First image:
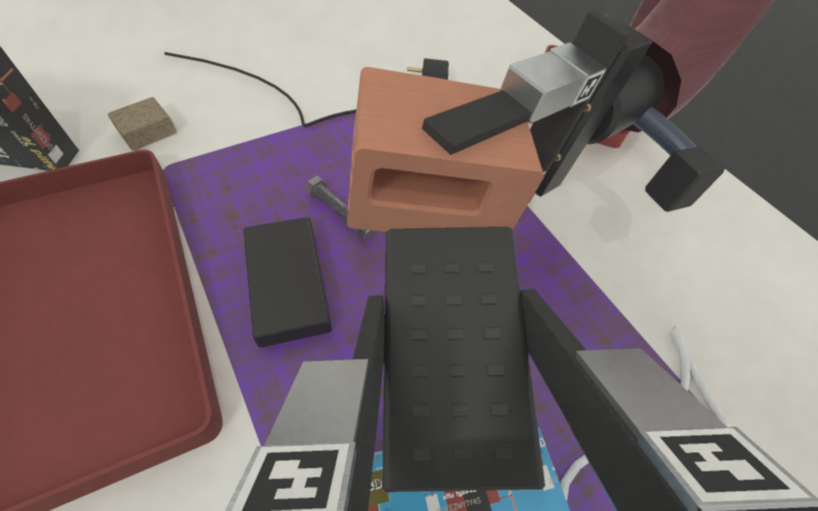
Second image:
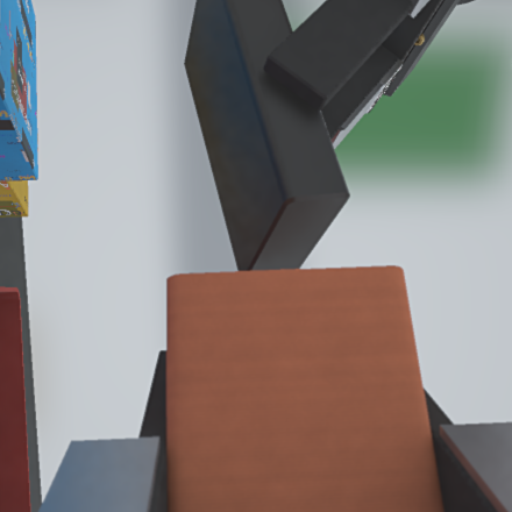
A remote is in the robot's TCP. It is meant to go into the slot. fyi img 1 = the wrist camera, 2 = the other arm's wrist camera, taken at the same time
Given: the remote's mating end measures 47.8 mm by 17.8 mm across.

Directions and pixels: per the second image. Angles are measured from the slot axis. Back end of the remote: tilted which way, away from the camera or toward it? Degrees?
Toward the camera, 2°
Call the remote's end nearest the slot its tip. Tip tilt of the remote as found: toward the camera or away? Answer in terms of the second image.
As found, the tip is tilted 2° away from the camera.
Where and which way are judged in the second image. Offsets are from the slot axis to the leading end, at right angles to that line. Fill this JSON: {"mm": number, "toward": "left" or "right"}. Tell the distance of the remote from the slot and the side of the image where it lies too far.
{"mm": 3.1, "toward": "right"}
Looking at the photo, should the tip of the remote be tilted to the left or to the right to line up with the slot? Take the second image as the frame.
To the left.
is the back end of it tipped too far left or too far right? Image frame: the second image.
left
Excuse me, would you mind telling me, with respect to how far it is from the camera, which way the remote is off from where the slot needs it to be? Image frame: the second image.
Too near the camera
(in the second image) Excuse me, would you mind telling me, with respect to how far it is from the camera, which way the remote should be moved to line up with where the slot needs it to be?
Farther from the camera
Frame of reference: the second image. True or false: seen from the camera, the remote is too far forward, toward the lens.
True
